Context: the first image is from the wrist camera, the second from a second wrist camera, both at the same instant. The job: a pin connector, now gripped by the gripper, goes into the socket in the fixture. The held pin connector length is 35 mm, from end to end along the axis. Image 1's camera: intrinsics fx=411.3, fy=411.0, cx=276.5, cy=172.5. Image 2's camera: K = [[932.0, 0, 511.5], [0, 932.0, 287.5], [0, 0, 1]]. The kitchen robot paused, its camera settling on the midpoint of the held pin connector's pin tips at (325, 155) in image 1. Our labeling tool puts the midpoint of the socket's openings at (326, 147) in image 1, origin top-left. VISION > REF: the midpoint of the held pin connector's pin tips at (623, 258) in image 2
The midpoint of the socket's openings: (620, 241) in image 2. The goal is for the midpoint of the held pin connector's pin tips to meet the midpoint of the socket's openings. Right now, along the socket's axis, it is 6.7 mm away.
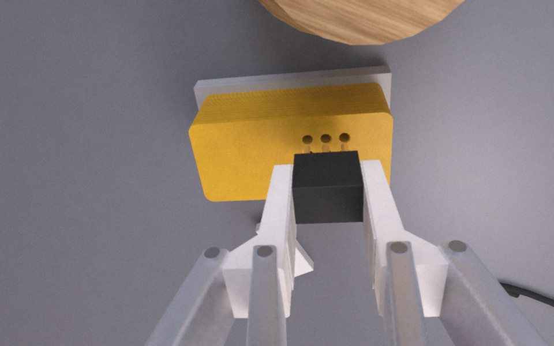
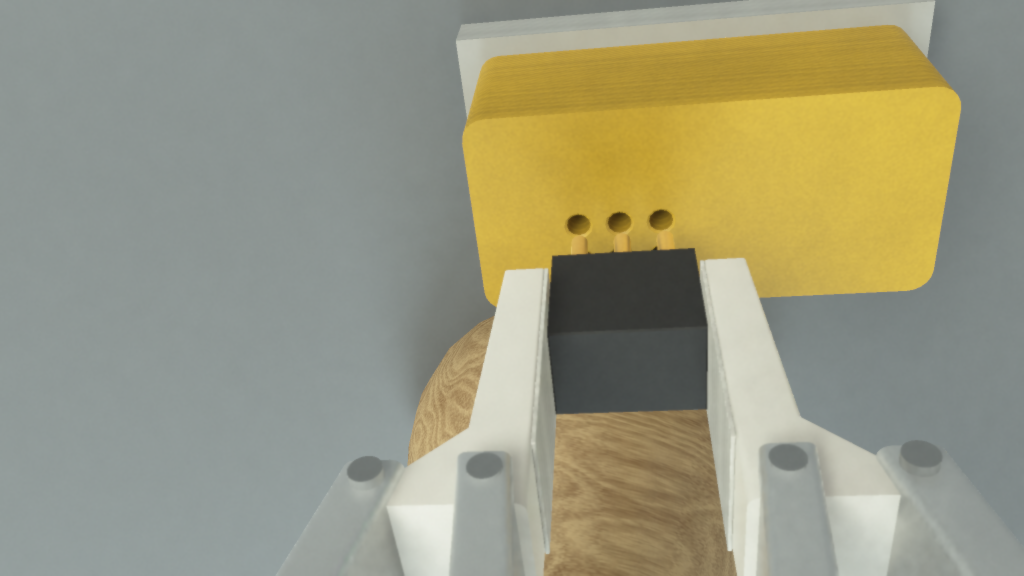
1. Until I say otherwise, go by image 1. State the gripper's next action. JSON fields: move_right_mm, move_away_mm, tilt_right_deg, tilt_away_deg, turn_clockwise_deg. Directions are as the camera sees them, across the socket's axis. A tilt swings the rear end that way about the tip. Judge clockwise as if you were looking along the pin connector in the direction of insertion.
{"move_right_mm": 0.3, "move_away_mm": -0.2, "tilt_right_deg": 0, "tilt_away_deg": 0, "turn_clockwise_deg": 0}
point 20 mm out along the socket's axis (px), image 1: (327, 172)
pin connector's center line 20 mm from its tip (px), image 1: (327, 182)
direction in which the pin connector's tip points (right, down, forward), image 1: [0.07, -0.56, 0.82]
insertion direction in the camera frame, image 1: [0.07, -0.56, 0.82]
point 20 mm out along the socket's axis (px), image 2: (623, 299)
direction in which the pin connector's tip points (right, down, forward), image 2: [0.07, -0.56, 0.83]
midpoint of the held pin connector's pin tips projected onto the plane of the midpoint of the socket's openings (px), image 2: (622, 240)
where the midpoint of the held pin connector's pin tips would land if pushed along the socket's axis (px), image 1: (325, 147)
